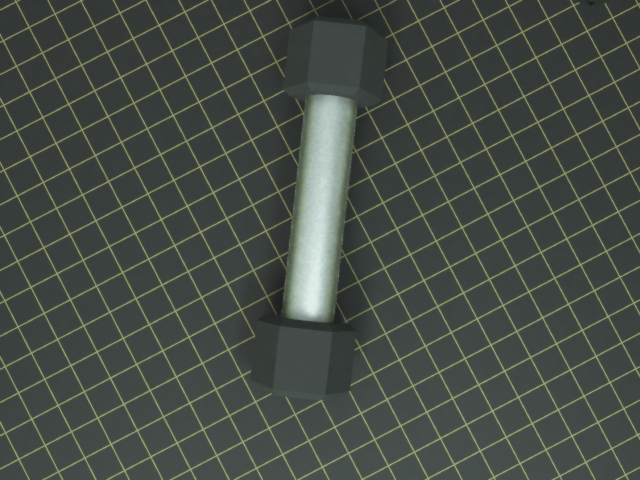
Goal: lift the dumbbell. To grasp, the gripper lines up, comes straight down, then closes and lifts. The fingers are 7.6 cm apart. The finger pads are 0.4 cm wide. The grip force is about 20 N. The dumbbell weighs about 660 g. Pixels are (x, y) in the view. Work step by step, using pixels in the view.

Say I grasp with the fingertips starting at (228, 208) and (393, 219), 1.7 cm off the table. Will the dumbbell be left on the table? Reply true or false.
Way in: clear.
The fingers overlap it by 1.5 cm from their tips.
Width at the pads: 2.4 cm
Once gripped, the pads press on it head-on.
Weight: about 660 g
Center of mass: (319, 209), 0.2 cm horizontally from the middle of where it's gripped
The pads can hold that.
Answer: false
